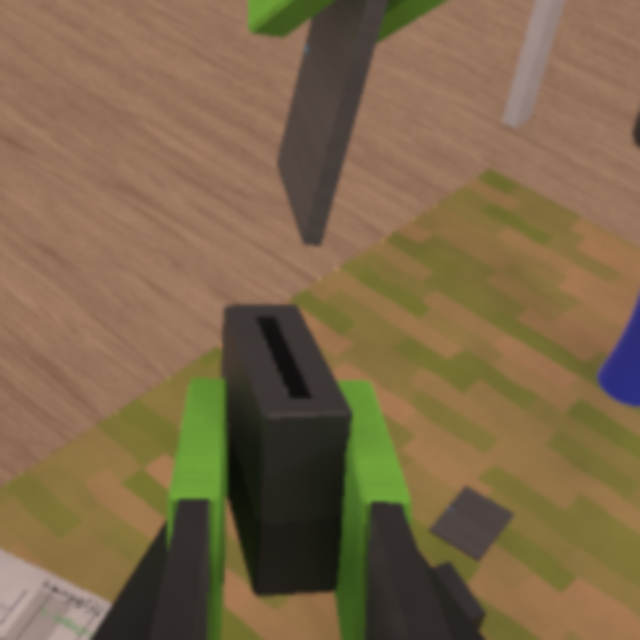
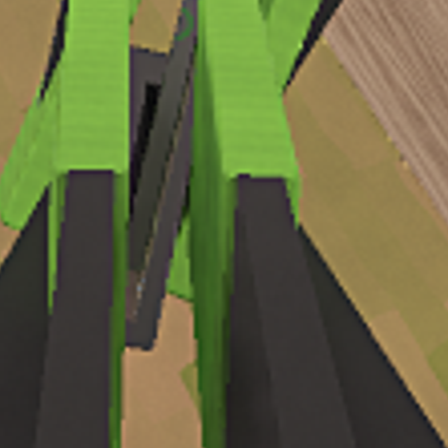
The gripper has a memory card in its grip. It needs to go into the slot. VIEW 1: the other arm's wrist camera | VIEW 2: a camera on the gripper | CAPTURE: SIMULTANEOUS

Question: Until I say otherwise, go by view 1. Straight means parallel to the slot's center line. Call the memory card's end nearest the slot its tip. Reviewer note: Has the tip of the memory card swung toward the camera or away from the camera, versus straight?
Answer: The tip has swung 4° away from the camera.

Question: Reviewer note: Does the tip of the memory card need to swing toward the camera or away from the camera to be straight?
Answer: The tip needs to swing 4° toward the camera.

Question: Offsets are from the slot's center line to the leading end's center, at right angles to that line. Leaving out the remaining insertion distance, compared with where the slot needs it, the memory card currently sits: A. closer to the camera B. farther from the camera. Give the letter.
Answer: B

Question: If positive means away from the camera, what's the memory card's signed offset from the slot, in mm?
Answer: +2.1 mm

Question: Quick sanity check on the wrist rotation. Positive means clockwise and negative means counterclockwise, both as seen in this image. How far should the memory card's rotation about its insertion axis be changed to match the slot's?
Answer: -3°

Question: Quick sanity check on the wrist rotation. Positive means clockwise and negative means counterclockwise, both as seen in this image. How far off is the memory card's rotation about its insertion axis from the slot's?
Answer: 3°

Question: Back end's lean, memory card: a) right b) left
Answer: a

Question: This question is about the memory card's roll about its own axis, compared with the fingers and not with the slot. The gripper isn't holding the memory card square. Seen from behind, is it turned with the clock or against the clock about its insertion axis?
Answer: It's turned with the clock.

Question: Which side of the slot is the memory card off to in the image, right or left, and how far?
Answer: Right, 0.6 mm
